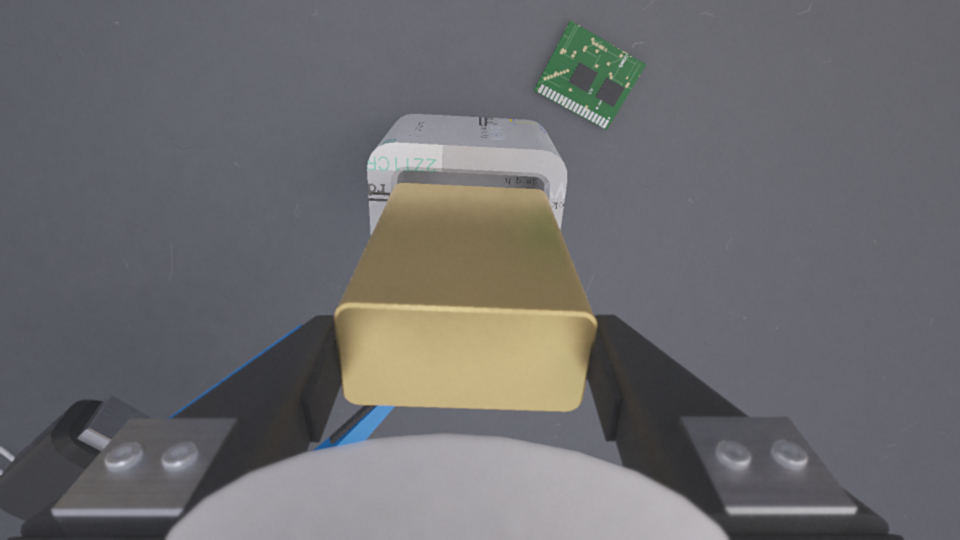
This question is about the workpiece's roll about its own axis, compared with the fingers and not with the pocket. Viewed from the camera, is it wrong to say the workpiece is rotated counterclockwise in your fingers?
Yes
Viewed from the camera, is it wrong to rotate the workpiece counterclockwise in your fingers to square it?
No
